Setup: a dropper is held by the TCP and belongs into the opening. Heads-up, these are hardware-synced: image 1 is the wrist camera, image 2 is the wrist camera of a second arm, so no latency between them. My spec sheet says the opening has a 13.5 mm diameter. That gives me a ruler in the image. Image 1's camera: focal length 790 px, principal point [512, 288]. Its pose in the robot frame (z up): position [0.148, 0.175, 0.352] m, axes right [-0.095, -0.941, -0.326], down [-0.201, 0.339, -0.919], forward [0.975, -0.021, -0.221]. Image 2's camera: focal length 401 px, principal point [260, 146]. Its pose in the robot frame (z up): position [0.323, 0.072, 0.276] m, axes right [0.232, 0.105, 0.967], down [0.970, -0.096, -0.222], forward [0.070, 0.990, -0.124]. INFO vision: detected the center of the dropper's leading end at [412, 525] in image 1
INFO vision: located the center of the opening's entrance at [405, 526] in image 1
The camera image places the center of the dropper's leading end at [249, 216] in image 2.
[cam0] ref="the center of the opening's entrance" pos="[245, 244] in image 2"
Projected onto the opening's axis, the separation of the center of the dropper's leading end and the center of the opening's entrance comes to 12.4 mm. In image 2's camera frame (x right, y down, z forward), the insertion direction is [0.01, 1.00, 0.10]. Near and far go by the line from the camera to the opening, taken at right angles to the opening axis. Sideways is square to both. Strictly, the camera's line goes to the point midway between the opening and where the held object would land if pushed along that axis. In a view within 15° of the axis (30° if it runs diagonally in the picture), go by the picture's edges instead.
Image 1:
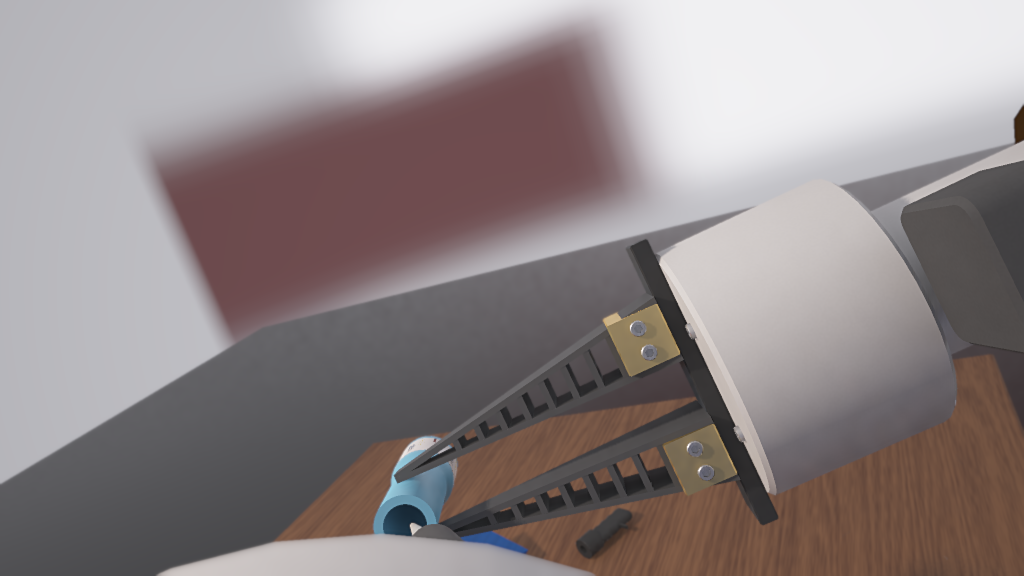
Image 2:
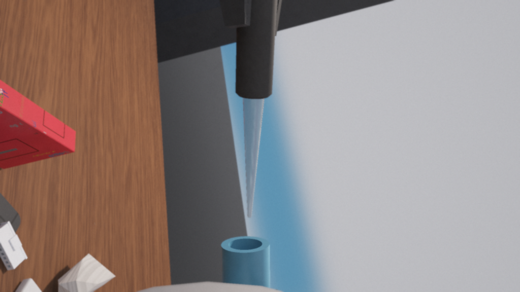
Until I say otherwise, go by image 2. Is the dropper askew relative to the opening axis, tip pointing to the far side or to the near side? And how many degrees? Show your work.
If it were straight, the dropper would be seen about 75° from end-on
It's seen about 60° from end-on
Its back end leans 75 - 60 = 15° to the near side, so its tip points to the far side
Final answer: far side, 15°
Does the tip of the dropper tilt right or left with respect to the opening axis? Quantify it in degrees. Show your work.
Tip at [249, 216]
50 mm back along its center line: [253, 87]
If it were straight, that would be at [247, 84]
The difference has a component of 5.9 px right
At about 2.82 px/mm, that's 5.9 / 2.82 = 2.1 mm
Its back end leans asin(2.1 / 50) = 2° that way, so its tip points left
Final answer: left, 2°
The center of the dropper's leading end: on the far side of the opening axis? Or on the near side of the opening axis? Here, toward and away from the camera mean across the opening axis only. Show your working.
Image 2: tip at [249, 216], opening at [245, 244]
Image 1: tip at [412, 525], opening at [405, 526]
Let g be the gap along the axis, d the offset away from image 2's camera, and s the offset to the right in image 2
s ≈ 1.7 mm
In image 2 it looks 10.1 mm out along the axis: 0.94 g + 0.33 d = 10.1
In image 1 it looks 2.0 mm across the axis (right is positive): -0.65 d - 0.76 s = 2.0
Solving: g = 12.5 mm, d = -5.1 mm
Final answer: near side
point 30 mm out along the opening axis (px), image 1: [392, 559]
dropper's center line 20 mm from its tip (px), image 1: [420, 535]
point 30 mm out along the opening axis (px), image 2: [244, 169]
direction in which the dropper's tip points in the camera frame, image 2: [-0.04, 0.94, 0.34]
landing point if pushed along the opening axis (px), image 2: [249, 248]
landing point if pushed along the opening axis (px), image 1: [417, 513]
